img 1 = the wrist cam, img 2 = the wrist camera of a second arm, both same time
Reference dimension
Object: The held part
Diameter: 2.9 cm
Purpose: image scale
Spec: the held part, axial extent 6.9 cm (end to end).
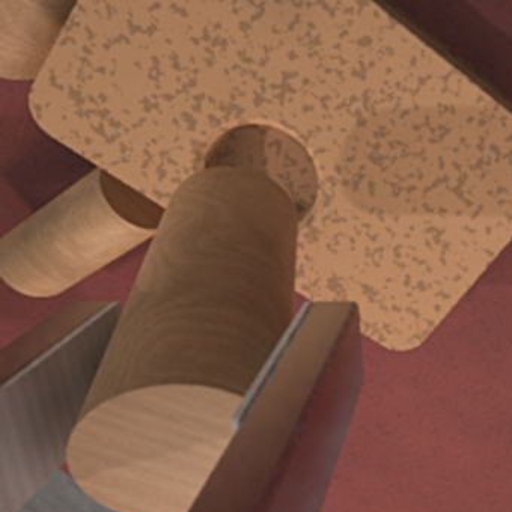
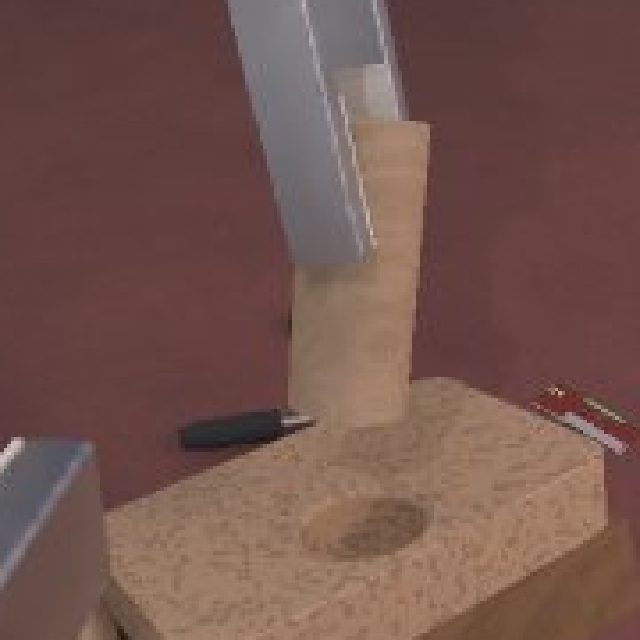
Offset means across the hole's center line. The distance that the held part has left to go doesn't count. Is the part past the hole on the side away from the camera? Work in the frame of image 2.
Yes
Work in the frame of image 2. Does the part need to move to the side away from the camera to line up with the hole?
No
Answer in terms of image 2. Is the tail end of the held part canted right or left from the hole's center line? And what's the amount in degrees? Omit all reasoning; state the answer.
right, 13°
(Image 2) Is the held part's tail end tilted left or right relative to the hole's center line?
right
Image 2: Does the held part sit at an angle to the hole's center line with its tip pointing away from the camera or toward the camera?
toward
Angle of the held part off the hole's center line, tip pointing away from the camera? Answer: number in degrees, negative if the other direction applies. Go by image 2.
-5
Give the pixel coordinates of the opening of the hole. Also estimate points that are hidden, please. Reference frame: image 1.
x=259, y=181
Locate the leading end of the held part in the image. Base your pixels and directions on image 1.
x=234, y=221
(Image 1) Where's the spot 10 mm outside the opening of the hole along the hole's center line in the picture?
x=248, y=192
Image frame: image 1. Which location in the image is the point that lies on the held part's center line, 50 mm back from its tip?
x=201, y=368
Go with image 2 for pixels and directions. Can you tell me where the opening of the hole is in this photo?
x=362, y=521
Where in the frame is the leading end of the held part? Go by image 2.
x=347, y=404
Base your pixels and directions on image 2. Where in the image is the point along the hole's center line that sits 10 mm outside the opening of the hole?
x=356, y=487
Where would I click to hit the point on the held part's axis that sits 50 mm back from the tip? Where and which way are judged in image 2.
x=361, y=200
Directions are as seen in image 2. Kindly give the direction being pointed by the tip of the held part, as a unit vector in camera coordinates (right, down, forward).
[-0.08, 0.96, 0.27]
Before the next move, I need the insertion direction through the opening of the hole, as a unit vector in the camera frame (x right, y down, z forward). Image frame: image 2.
[0.13, 0.92, 0.38]
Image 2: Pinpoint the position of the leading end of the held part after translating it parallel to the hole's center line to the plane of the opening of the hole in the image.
x=368, y=515
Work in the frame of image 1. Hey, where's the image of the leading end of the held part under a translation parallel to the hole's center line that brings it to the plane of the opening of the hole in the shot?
x=270, y=183
